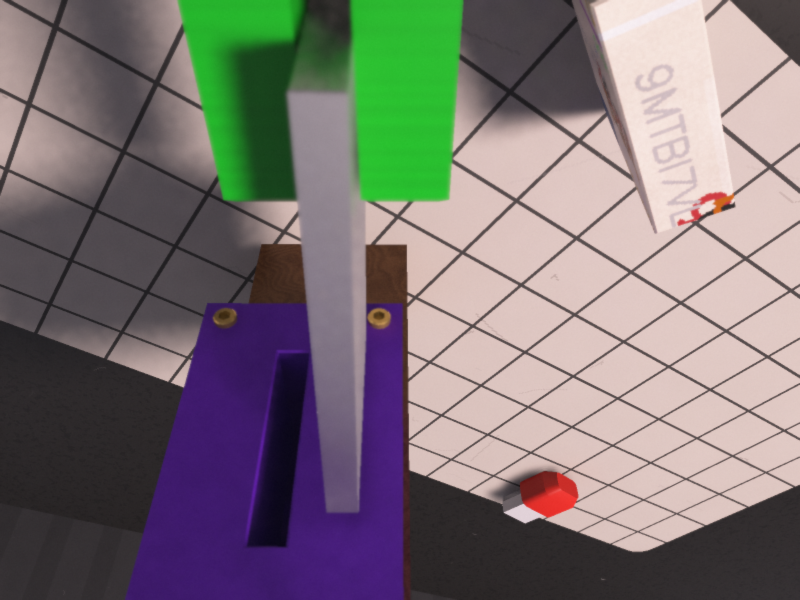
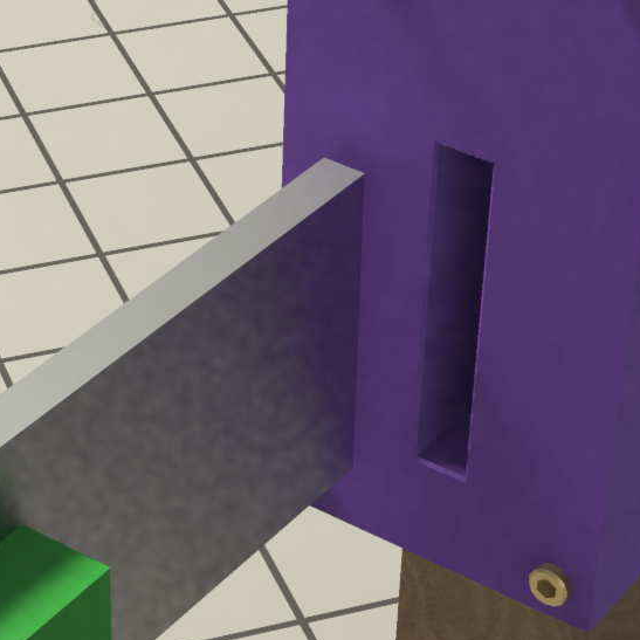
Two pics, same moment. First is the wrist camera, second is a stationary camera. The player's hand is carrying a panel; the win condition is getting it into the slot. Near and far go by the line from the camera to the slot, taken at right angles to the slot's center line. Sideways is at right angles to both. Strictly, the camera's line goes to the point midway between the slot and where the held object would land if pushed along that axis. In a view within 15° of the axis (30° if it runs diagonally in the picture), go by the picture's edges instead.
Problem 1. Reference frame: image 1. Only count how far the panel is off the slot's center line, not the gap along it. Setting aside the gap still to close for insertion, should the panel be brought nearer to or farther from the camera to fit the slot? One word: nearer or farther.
nearer
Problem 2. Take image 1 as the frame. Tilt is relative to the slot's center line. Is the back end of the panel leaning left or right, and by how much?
Right, 2°
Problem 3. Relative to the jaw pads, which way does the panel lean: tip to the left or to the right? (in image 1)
left
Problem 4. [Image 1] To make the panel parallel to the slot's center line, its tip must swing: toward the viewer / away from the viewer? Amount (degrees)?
away, 1°
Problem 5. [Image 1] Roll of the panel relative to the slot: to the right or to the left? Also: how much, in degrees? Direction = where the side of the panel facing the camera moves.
0°
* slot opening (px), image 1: (281, 437)
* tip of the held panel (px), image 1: (348, 413)
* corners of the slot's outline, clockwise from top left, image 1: (278, 351), (309, 351), (285, 545), (246, 545)
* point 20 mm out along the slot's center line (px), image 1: (267, 377)
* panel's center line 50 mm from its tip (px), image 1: (341, 219)
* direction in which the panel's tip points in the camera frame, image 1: [-0.03, 0.71, 0.70]
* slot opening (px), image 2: (451, 319)
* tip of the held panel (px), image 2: (340, 317)
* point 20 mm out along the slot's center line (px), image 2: (357, 400)
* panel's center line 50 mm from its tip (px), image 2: (73, 532)
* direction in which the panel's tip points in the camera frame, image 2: [0.62, -0.49, 0.62]
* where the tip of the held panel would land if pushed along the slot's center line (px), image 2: (353, 306)
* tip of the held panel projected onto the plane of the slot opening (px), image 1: (349, 421)
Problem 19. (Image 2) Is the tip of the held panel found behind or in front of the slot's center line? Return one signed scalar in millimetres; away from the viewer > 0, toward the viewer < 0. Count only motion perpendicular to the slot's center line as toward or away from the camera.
11.1
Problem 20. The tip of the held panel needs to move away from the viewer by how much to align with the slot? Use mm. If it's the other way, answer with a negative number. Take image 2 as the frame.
-11.1
